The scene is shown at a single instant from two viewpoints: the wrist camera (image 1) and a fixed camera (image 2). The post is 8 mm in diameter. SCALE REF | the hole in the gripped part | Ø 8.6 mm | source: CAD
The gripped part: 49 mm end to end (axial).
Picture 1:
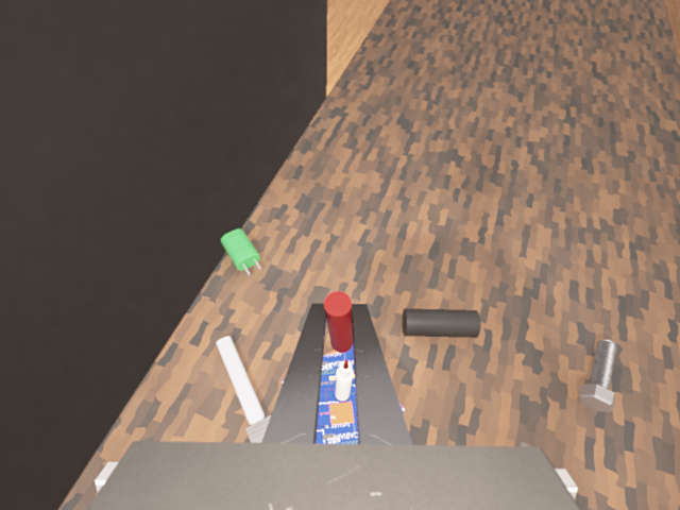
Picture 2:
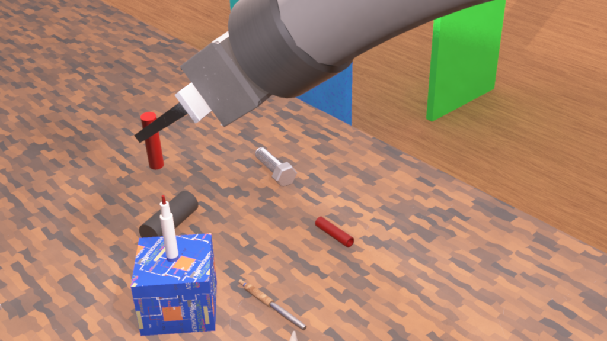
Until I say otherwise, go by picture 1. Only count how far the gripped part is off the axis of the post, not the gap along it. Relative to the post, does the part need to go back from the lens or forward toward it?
Back from the lens, 2 mm.
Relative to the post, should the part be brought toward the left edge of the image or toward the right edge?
It should be brought toward the right edge.
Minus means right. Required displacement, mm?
-4 mm
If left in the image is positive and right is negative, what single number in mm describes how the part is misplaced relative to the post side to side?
+4 mm
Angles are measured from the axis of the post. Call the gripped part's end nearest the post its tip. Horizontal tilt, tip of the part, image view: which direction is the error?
Right
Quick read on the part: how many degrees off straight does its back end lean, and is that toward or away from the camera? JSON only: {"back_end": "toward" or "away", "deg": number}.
{"back_end": "toward", "deg": 4}
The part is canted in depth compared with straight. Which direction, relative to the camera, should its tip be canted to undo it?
Toward the camera
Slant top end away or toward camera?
away
